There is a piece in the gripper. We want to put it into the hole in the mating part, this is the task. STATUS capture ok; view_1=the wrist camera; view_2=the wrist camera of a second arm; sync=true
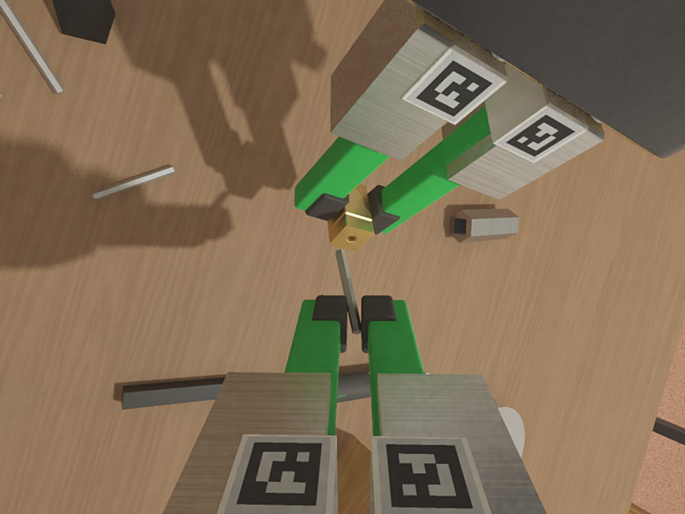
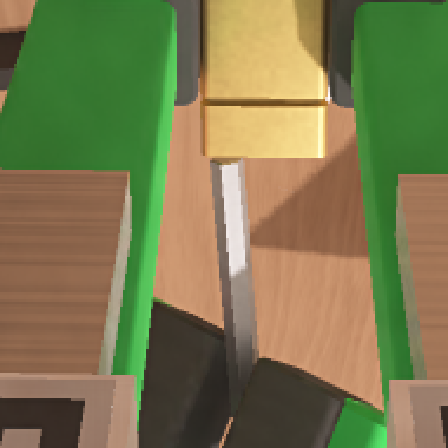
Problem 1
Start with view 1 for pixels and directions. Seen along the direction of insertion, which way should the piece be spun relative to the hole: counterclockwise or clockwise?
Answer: It should be spun clockwise.
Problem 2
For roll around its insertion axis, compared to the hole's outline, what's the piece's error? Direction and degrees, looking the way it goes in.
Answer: Counterclockwise 17.4°
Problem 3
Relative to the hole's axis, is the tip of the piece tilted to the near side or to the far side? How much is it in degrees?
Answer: Near side, 1.0°
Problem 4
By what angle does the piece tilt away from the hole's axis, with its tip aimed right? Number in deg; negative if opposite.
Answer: -5.0
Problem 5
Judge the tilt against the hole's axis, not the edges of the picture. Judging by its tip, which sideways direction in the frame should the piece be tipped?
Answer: Right
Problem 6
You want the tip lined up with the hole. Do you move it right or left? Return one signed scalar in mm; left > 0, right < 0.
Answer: -5
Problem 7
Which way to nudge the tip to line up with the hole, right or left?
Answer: Right
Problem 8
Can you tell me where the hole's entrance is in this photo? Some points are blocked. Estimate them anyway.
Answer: (351, 239)
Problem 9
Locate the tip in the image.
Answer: (339, 251)
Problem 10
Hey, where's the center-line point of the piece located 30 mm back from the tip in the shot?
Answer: (356, 327)
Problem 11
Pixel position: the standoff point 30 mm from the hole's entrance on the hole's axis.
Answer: (361, 313)
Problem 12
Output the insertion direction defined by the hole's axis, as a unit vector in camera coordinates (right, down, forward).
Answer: [-0.10, -0.84, 0.54]
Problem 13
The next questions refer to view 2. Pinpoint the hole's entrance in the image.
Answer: (263, 129)
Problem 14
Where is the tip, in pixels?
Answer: (226, 157)
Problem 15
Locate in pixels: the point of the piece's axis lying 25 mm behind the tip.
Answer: (244, 374)
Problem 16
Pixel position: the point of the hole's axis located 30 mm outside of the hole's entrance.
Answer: (262, 391)
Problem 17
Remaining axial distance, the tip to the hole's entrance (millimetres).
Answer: 5 mm
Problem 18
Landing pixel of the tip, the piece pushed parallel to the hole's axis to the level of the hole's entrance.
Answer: (226, 116)
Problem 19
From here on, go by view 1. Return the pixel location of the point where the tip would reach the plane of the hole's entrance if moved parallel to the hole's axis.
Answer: (338, 241)
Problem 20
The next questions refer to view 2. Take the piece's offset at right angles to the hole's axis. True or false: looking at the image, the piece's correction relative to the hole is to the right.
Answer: True
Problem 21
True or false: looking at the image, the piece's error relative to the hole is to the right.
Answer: False
